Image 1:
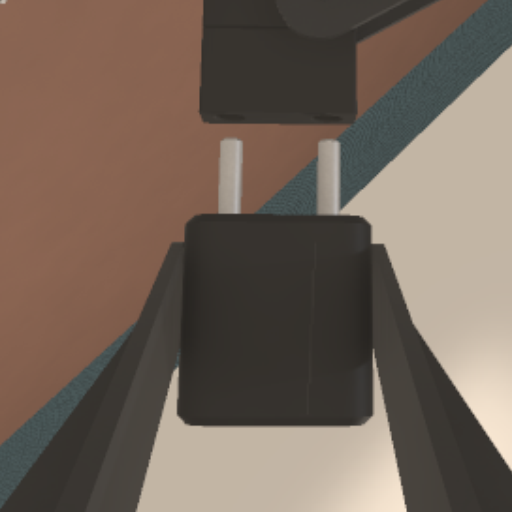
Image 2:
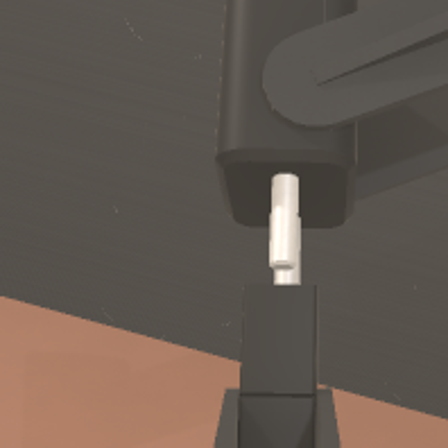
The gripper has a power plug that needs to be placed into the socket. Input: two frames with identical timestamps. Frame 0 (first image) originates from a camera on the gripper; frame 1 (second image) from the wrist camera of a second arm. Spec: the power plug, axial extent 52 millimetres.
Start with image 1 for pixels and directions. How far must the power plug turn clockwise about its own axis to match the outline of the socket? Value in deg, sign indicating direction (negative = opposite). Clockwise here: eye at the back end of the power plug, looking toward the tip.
0
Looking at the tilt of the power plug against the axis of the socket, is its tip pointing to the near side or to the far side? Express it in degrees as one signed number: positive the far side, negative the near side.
0
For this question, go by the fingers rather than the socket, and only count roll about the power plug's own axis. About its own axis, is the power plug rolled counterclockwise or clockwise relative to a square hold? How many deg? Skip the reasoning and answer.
0°
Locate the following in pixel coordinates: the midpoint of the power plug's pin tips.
(280, 140)
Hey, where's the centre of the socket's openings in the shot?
(278, 118)
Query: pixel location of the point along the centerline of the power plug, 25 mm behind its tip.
(278, 270)
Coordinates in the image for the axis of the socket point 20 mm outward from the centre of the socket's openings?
(276, 220)
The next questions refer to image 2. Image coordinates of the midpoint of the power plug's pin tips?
(284, 285)
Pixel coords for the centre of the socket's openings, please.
(283, 311)
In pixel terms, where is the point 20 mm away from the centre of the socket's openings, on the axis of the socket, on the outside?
(286, 198)
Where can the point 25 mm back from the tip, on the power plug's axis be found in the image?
(289, 147)
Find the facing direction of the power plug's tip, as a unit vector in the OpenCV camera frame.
[-0.01, 0.92, -0.39]
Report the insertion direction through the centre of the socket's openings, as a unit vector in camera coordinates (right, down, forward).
[-0.01, 0.92, -0.39]
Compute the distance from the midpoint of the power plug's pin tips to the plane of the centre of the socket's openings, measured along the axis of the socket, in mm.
4.3
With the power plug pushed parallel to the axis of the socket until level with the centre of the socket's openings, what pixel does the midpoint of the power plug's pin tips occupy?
(283, 310)
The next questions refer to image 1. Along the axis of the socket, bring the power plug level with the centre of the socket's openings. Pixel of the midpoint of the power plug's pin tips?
(280, 118)
